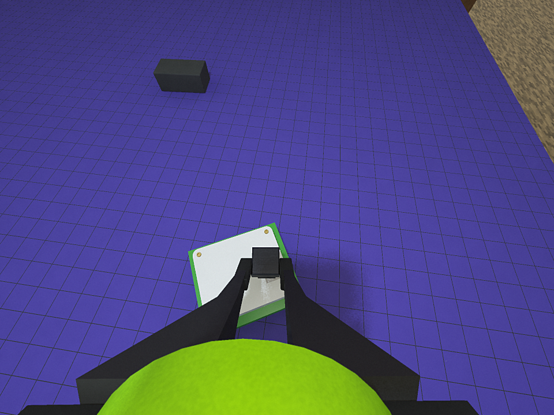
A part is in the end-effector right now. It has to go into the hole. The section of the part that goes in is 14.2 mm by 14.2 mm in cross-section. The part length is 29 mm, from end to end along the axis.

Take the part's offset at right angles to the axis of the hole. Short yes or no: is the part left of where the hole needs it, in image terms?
Yes
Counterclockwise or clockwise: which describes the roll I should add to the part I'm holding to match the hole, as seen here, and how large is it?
Counterclockwise, 20.0°.
